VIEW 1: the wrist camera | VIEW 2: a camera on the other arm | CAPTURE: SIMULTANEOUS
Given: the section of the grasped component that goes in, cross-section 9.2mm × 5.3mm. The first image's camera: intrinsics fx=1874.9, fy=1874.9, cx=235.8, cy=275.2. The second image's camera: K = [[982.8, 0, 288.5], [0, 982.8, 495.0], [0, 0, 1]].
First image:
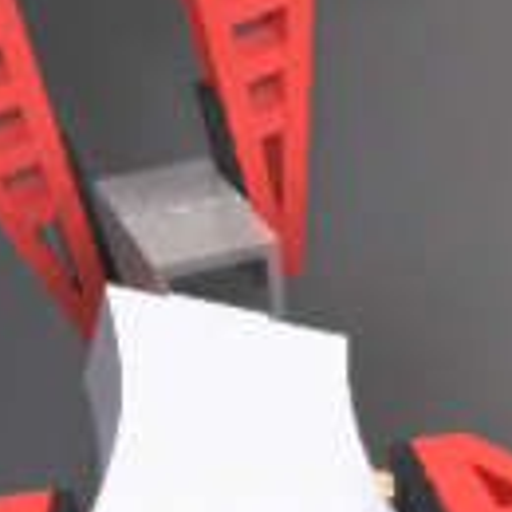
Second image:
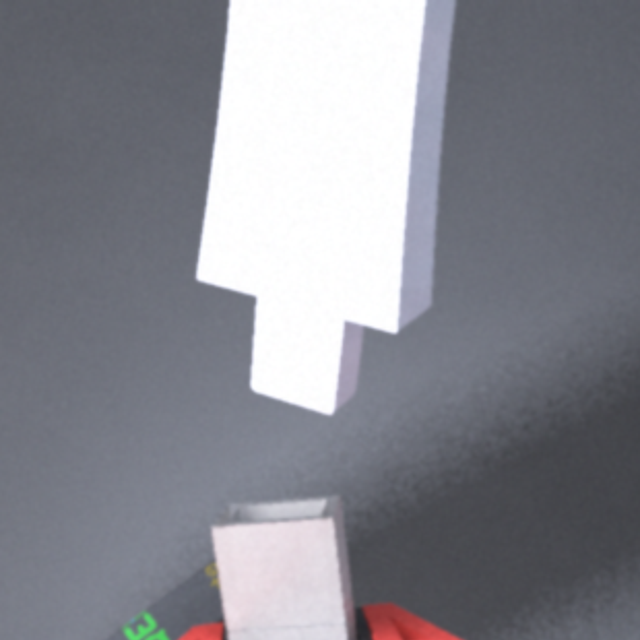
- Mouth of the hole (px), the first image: (221, 295)
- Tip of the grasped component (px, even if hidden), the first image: (211, 331)
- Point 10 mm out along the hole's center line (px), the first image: (253, 338)
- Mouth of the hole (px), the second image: (278, 511)
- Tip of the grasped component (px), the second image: (303, 393)
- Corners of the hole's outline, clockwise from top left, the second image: (238, 506), (326, 499), (320, 515), (227, 522)
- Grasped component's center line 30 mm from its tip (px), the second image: (334, 79)
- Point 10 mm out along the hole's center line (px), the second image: (266, 422)
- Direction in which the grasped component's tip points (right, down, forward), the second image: [-0.08, 0.85, 0.52]
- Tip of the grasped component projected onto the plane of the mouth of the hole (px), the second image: (318, 516)
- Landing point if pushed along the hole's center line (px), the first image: (170, 273)
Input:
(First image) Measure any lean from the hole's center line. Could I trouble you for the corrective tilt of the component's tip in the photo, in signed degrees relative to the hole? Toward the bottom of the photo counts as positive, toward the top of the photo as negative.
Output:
-13.5°
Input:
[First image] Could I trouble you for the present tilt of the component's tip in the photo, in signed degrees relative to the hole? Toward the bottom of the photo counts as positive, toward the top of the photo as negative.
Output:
+13.5°
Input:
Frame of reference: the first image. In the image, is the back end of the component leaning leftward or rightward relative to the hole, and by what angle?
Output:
Leftward, 15.0°
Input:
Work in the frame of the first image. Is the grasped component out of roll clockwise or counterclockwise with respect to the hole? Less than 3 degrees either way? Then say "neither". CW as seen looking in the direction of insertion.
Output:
Clockwise
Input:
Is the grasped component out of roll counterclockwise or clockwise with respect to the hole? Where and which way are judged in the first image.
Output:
Clockwise
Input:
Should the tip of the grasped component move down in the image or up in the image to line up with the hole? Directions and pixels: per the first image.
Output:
Down
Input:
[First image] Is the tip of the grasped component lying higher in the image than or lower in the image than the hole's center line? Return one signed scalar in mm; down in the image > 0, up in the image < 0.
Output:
-3.1
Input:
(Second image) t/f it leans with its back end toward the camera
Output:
true
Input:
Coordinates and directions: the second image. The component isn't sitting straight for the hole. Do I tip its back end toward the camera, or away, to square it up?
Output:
Away
